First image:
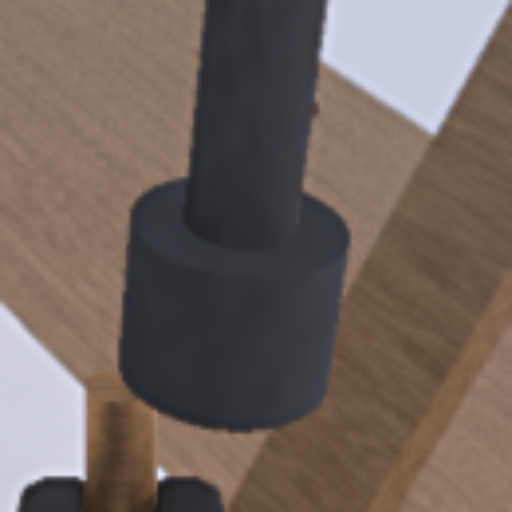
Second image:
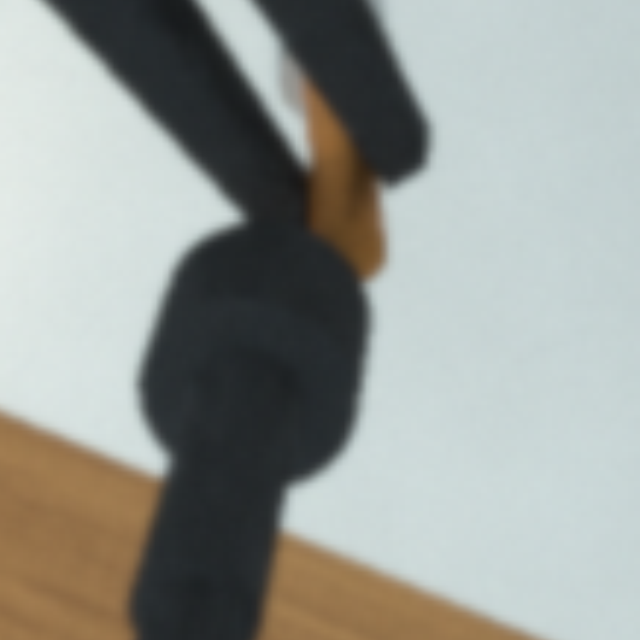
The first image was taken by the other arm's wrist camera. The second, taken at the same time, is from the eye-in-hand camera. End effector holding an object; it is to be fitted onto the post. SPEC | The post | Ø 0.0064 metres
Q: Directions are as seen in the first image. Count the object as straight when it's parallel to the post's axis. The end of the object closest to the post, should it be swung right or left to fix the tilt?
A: It should be swung right.
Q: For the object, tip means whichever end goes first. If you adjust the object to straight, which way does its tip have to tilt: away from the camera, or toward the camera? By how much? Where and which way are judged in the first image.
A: Toward the camera, 7 degrees
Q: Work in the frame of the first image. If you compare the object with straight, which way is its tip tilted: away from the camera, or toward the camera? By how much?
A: Away from the camera, 7 degrees
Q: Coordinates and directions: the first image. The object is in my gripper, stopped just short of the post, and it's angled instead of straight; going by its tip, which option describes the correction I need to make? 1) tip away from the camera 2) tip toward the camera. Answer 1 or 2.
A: 2
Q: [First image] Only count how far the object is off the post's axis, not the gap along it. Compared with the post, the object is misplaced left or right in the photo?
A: Right
